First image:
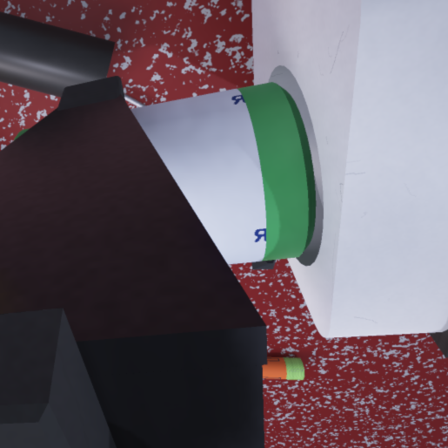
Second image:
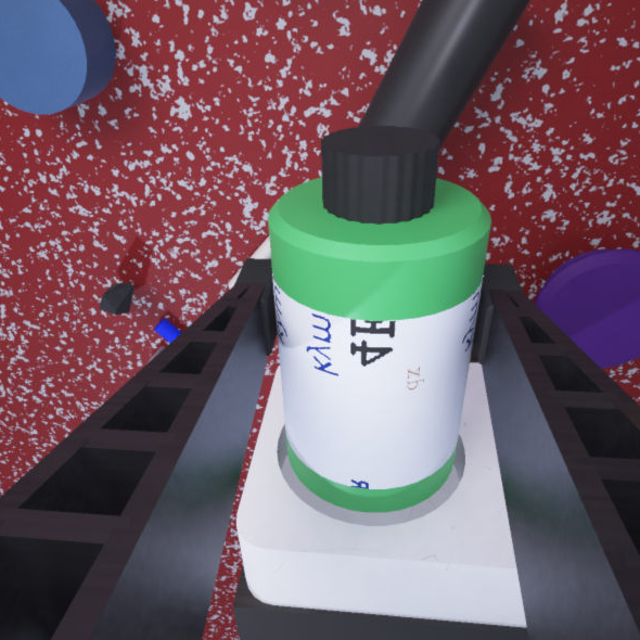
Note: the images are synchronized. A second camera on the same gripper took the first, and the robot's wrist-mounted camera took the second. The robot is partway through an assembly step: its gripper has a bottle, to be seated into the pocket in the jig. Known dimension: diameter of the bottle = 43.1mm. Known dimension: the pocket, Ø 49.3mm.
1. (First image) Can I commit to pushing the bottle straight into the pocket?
Yes. It's lined up and straight, so push it straight in.
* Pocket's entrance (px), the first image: [288, 166]
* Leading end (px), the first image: [288, 169]
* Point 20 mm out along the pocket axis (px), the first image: [205, 178]
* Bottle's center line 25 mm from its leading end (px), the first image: [185, 183]
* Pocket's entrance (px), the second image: [369, 444]
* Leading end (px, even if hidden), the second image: [369, 447]
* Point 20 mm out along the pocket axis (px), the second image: [371, 386]
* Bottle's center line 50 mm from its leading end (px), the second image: [375, 281]
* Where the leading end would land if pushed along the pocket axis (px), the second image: [369, 448]
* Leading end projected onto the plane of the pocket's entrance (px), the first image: [289, 169]
